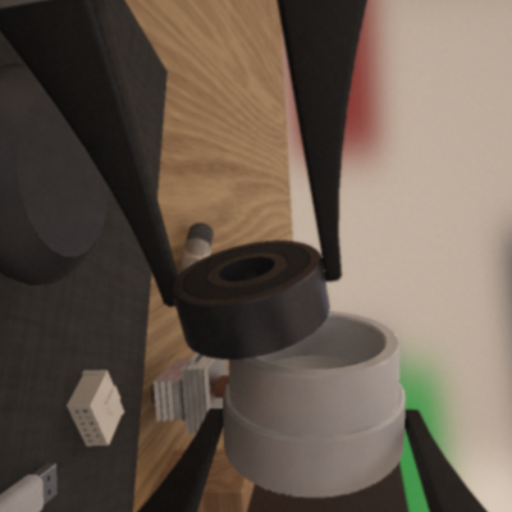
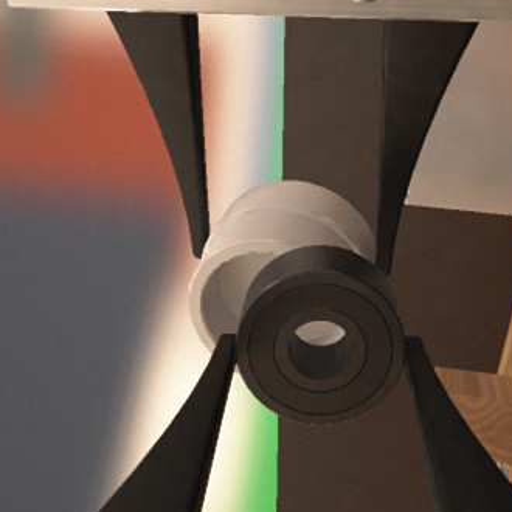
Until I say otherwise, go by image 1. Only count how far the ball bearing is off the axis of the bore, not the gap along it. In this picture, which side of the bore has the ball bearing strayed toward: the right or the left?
It has strayed toward the left.
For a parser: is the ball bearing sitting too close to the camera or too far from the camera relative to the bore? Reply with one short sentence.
It is too close to the camera.
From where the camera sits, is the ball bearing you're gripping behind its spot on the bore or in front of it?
In front
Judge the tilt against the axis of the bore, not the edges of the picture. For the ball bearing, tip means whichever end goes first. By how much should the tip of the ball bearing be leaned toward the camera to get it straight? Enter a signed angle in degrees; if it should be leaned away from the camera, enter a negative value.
9°
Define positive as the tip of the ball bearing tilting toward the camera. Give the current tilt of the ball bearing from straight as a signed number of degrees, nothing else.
-9
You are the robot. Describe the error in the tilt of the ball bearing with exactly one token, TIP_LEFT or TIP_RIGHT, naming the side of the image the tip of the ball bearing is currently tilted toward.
TIP_RIGHT
